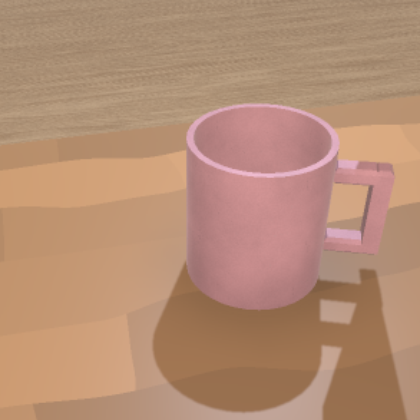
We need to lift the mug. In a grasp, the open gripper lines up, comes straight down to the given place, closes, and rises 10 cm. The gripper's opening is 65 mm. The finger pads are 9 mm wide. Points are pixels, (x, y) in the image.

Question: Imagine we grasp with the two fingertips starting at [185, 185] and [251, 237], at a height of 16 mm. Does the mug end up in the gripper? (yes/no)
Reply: yes
